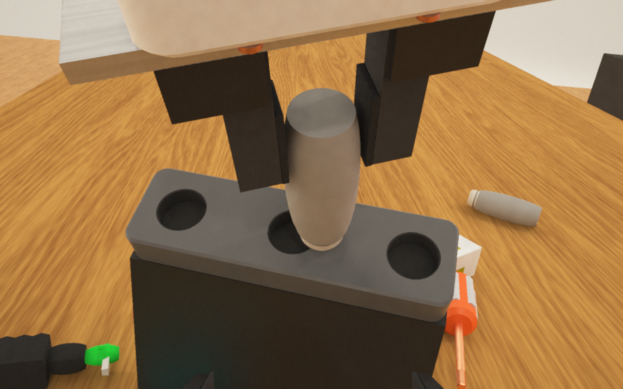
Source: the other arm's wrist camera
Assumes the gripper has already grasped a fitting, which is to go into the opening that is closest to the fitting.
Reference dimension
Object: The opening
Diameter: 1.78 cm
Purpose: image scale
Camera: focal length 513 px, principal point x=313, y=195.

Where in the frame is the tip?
x=321, y=234

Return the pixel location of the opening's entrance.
x=293, y=231

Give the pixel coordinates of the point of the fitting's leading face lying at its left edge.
x=303, y=235

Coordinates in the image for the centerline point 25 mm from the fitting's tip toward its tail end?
x=321, y=193

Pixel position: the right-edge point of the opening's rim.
x=318, y=230

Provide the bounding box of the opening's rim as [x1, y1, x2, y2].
[268, 210, 318, 253]

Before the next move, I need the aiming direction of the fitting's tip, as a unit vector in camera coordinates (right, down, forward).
[0.02, 0.58, 0.82]

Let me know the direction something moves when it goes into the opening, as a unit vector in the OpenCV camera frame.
[0.02, 0.58, 0.82]

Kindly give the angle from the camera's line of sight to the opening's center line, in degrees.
31

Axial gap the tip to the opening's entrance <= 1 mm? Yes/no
yes

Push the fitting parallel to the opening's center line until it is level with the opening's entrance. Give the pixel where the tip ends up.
x=321, y=234

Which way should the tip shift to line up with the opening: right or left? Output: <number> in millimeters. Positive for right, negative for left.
-10

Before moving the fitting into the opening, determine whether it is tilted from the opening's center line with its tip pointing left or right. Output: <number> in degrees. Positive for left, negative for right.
0

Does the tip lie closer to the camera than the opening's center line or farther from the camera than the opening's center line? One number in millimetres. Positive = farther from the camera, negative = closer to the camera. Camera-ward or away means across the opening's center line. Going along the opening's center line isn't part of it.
-2

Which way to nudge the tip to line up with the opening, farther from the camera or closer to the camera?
farther
